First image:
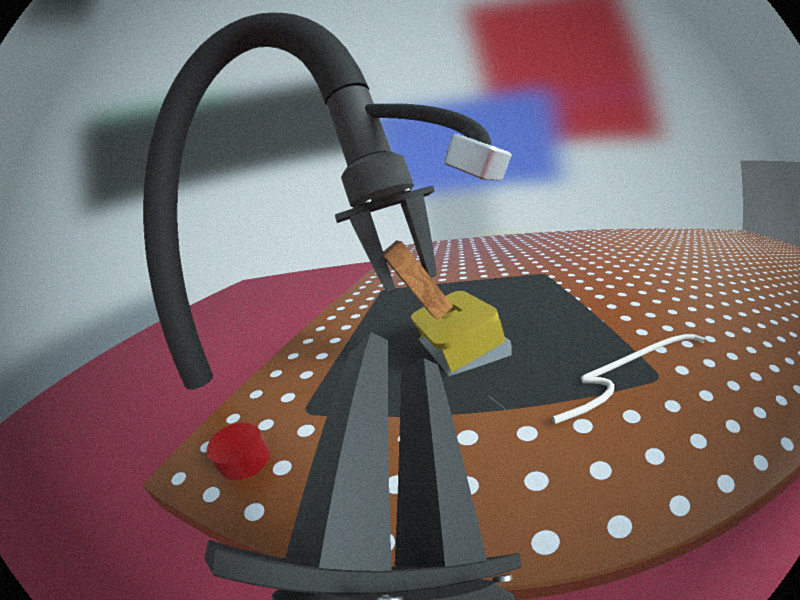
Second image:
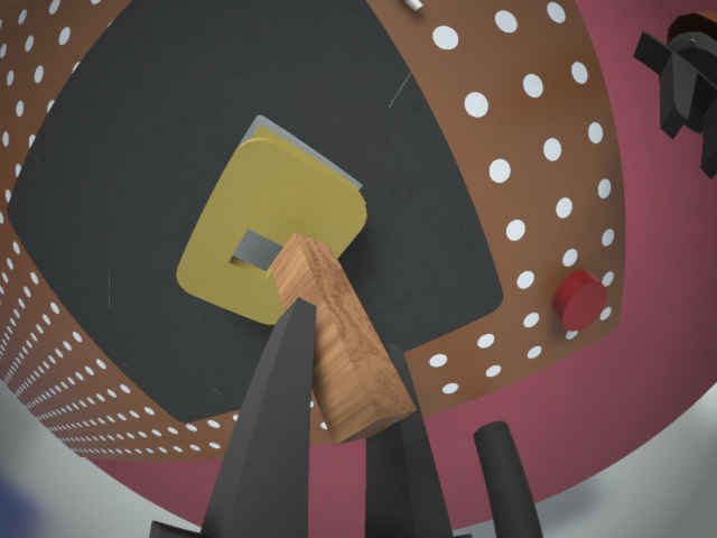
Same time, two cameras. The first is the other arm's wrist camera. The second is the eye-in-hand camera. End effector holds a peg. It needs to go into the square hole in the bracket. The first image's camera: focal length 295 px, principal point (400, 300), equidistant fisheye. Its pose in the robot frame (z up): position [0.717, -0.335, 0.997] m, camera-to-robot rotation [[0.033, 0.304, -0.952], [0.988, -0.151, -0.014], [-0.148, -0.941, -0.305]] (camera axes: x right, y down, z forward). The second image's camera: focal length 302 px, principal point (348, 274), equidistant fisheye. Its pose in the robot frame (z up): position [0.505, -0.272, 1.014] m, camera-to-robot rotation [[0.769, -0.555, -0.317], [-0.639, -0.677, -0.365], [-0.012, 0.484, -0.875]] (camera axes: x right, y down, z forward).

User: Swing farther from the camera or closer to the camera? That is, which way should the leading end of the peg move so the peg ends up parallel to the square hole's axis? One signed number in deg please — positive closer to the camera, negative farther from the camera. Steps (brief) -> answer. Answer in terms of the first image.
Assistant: If it were straight, the peg would be seen about 65° from end-on
It's seen about 63° from end-on
Its tail end leans 65 - 63 = 2° closer to the camera, so its leading end points farther from the camera
Answer: 2
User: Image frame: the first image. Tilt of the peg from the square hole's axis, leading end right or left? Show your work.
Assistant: Leading end at (441, 310)
50 mm back along its center line: (410, 271)
If it were straight, that would be at (423, 263)
The difference has a component of 14.7 px left
At about 1.1 px/mm, that's 14.7 / 1.1 = 13.4 mm
Its tail end leans asin(13.4 / 50) = 16° that way, so its leading end points right
Answer: Right
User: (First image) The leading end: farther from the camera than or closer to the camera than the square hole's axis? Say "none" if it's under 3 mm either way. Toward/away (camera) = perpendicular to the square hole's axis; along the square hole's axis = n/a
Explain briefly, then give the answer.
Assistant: The first image: leading end at (441, 310), square hole at (449, 311)
The second image: leading end at (300, 255), square hole at (257, 255)
Let g be the gap along the axis, d the offset away from the first image's camera, and s the offset to the right in the first image
s ≈ -7.2 mm
In the first image it looks 3.9 mm out along the axis: 0.9 g + 0.44 d + 0.01 s = 3.9
In the second image it looks 18.8 mm across the axis (right is positive): -0.62 d - 0.79 s = 18.8
Solving: g = 14.8 mm, d = -21.1 mm
Answer: Closer
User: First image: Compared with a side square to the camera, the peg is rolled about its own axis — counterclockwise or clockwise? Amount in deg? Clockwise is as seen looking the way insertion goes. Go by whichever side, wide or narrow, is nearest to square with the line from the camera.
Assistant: Counterclockwise, 7°
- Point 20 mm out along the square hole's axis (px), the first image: (443, 295)
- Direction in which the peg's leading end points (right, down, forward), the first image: [0.61, 0.71, 0.35]
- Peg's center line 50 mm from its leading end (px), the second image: (341, 352)
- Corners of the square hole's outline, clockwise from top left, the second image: (248, 228), (287, 248), (266, 279), (228, 262)
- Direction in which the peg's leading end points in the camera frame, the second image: [-0.38, -0.70, 0.61]
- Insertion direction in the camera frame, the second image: [-0.19, -0.60, 0.78]
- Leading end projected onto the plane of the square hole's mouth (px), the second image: (298, 238)
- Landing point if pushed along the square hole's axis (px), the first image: (446, 323)
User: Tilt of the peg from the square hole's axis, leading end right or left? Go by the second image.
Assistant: Left
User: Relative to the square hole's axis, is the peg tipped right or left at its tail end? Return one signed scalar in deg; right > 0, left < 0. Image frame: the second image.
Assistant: 13
